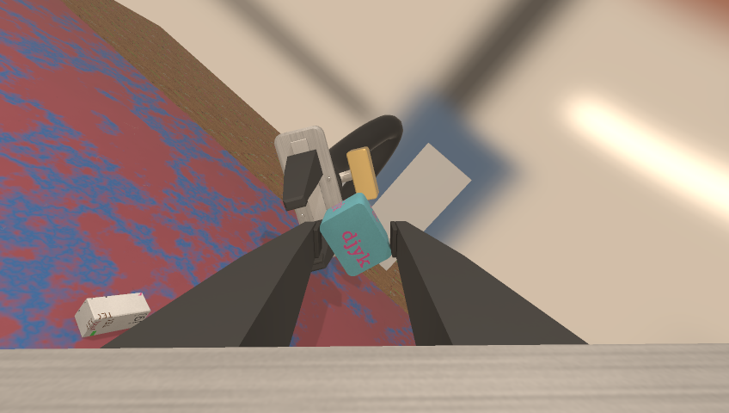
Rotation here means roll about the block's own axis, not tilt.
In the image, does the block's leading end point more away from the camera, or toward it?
Away
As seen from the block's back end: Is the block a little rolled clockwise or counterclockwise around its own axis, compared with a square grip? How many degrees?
30° counterclockwise
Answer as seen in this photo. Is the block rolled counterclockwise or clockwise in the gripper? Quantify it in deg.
30° counterclockwise
